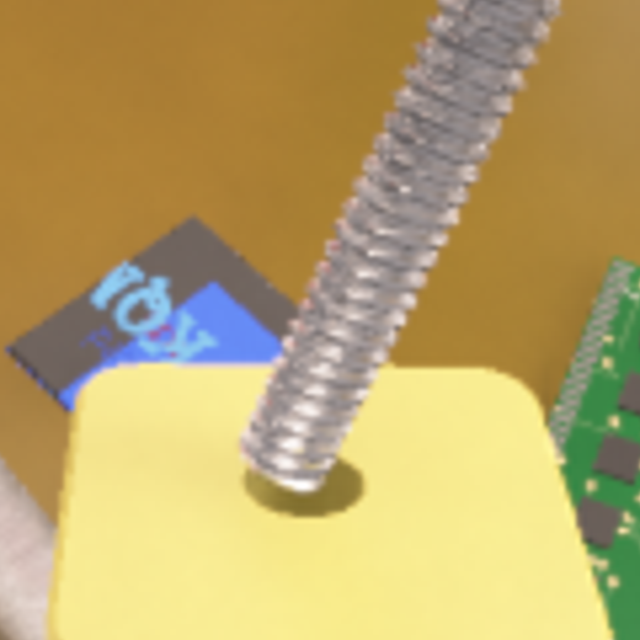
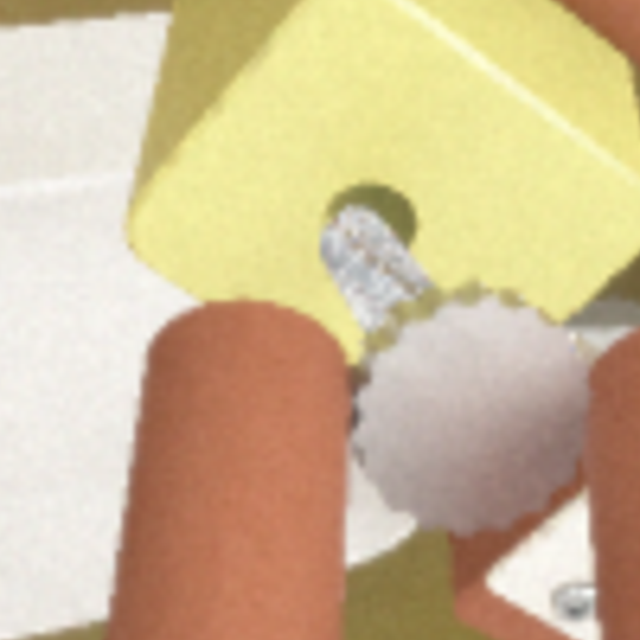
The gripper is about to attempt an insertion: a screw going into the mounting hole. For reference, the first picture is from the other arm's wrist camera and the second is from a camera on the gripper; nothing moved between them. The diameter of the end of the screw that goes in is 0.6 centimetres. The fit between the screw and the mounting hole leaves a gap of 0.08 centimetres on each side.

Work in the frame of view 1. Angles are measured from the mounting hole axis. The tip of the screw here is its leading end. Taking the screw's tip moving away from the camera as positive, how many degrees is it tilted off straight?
-4°
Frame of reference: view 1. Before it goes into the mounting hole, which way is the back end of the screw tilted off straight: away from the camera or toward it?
The back end is tilted 4° away from the camera.
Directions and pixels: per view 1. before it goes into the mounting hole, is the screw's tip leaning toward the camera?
yes
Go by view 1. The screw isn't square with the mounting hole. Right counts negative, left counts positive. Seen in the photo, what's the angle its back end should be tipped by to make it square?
21°
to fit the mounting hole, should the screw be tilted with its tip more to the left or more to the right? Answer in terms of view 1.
right
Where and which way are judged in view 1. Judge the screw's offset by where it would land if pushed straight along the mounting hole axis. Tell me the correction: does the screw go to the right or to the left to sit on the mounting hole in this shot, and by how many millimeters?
To the right, 2 millimeters
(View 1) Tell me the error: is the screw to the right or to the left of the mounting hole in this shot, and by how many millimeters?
To the left, 2 millimeters
